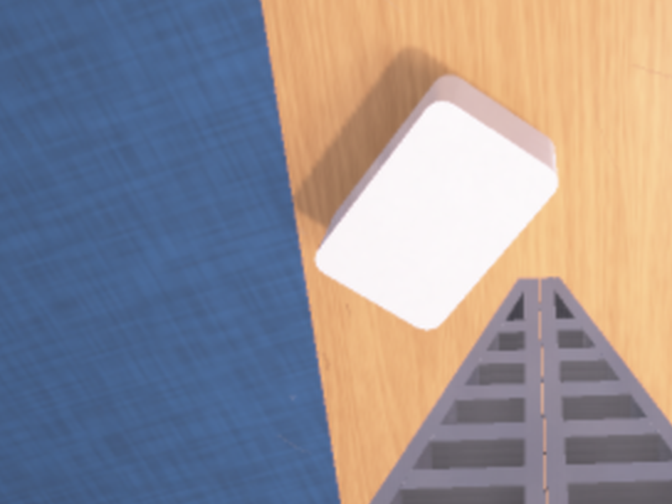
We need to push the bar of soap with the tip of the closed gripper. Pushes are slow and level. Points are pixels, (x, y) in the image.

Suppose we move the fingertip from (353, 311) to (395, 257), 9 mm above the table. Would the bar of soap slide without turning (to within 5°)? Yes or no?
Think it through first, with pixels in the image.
In the image, it goes mostly up.
The center of mass is at (438, 203). Projected to the push's height, it's at (439, 198).
The push's line passes through the center of mass.
Pushing up, through the center of mass, slides it with almost no turn.
Answer: Yes
